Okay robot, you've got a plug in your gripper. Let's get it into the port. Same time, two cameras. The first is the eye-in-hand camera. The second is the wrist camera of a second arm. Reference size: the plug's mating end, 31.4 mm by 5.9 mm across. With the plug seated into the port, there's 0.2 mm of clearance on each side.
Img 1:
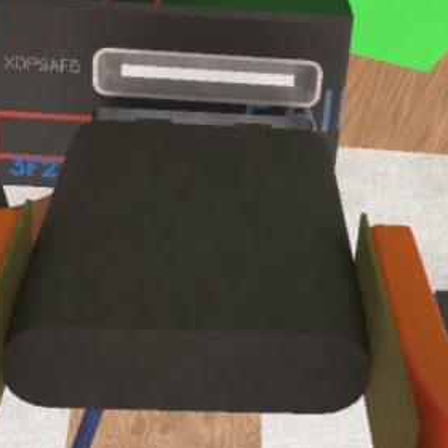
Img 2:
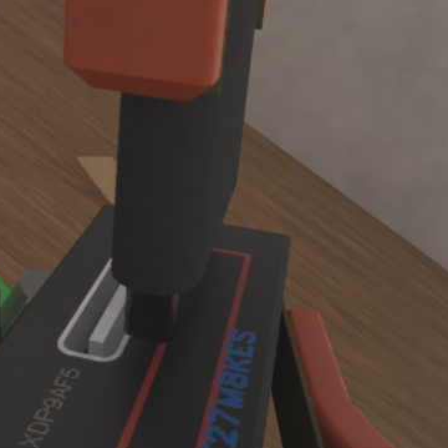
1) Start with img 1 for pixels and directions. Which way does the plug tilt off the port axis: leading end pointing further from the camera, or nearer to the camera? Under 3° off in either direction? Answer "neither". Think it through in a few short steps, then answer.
Leading end at (203, 129)
30 mm back along its center line: (194, 267)
If it were straight, that would be at (189, 267)
The difference has a component of 0.0 px further from the camera
At about 7.48 px/mm, that's 0.0 / 7.48 = 0.0 mm
Its tail end leans asin(0.0 / 30) = 0° that way
Final answer: neither
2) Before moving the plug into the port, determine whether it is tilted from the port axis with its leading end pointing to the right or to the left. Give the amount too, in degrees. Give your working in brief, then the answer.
Leading end at (203, 129)
30 mm back along its center line: (194, 267)
If it were straight, that would be at (189, 267)
The difference has a component of 5.3 px to the right
At about 9.09 px/mm, that's 5.3 / 9.09 = 0.6 mm
Its tail end leans asin(0.6 / 30) = 1° that way, so its leading end points to the left
Final answer: 1° left
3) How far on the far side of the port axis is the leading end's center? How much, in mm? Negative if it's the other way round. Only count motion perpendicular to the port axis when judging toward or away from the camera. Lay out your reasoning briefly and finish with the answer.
Img 1: leading end at (203, 129), port at (207, 78)
Img 2: leading end at (178, 267), port at (128, 277)
Let g be the gap along the axis, d the offset away from img 1's camera, and s the offset to the right in img 1
s ≈ 0.1 mm
In img 1 it looks 7.4 mm out along the axis: 0.45 g + 0.89 d = 7.4
In img 2 it looks 1.5 mm out along the axis: 0.83 g - 0.17 d + 0.53 s = 1.5
Solving: g = 3.1 mm, d = 6.7 mm
Final answer: 6.7
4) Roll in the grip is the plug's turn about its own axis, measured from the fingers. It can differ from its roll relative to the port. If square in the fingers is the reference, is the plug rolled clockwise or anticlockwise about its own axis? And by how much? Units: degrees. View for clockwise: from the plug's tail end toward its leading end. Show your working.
Across its leading end, its midline runs from (93, 124) to (311, 134)
Square in the fingers, that would run from (93, 124) to (311, 134)
So it's rolled about 0°
Final answer: 0°
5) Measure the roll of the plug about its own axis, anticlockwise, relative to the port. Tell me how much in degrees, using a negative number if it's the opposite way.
0
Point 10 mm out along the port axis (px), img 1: (204, 111)
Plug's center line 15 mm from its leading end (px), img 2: (188, 161)
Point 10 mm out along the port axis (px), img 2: (132, 210)
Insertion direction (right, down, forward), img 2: [-0.09, 0.94, 0.32]
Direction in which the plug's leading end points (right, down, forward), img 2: [-0.09, 0.95, 0.30]
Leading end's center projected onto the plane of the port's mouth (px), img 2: (177, 287)
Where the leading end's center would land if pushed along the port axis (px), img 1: (204, 119)
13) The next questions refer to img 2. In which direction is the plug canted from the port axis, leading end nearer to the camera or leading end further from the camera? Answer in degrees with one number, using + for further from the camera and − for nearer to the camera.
-1
